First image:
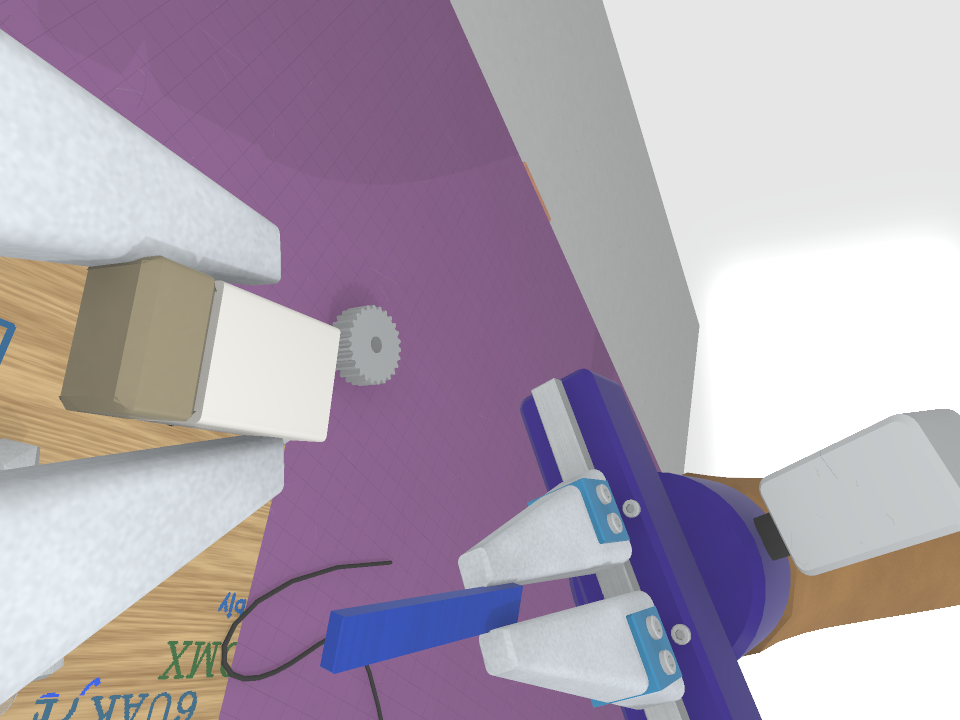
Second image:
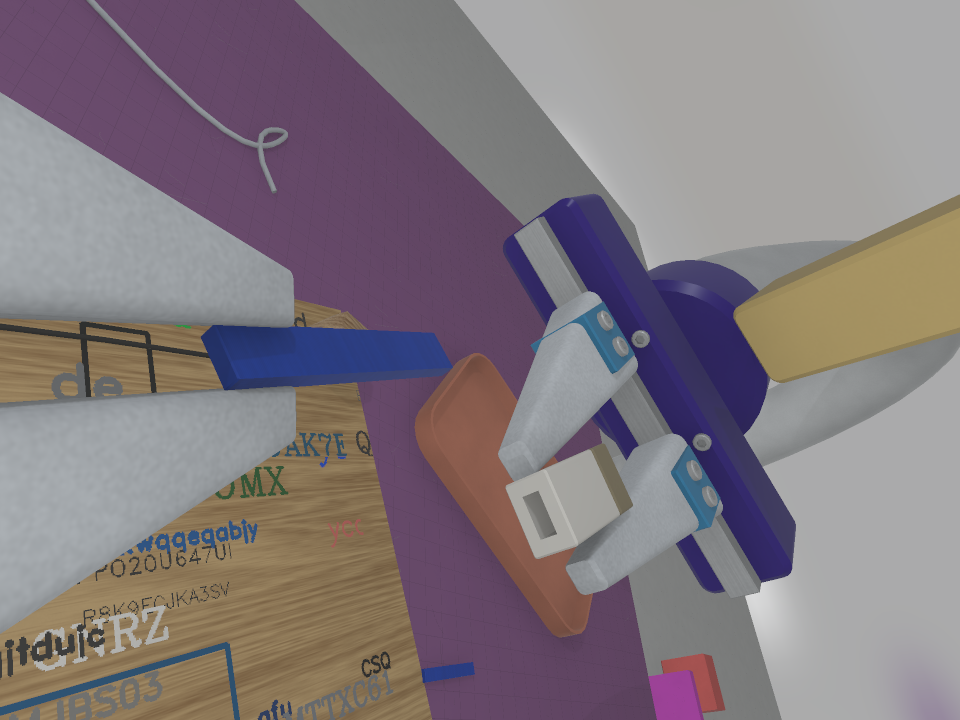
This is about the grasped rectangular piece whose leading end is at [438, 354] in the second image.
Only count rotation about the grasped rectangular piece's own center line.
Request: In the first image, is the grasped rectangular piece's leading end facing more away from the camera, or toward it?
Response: Toward
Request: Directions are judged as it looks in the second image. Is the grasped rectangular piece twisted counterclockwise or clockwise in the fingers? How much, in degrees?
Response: Counterclockwise, 32°
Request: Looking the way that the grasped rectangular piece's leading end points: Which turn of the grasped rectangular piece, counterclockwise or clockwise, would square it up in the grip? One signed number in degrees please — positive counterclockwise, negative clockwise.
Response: -32
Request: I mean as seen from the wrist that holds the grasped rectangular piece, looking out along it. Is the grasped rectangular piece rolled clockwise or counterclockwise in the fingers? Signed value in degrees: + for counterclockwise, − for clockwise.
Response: +32
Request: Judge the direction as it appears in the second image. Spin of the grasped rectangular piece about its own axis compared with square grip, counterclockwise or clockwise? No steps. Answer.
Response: Counterclockwise
